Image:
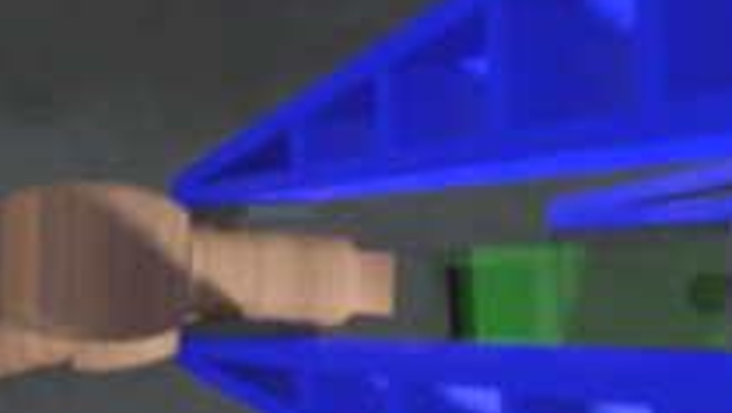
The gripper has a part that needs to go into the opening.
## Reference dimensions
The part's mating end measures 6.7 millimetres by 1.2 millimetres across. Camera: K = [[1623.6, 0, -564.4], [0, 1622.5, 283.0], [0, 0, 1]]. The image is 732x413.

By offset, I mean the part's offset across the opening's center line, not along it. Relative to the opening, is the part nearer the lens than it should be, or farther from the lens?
Farther

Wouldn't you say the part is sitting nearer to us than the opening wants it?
No

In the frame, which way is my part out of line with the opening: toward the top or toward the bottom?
top

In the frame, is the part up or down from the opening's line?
It's up from the line in the frame.

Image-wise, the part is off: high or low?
High

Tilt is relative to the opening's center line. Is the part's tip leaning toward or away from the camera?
It's leaning away from the camera.

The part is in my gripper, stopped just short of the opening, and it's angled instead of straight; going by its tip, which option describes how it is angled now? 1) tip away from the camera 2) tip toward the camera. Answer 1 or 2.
1

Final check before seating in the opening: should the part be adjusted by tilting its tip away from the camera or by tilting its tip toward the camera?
It should be adjusted by tilting its tip 13.0° toward the camera.

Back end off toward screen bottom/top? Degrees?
Toward screen top, 4.3°

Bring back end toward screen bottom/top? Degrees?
Toward screen bottom, 4.3°

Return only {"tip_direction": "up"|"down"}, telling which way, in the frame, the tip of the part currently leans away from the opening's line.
{"tip_direction": "down"}
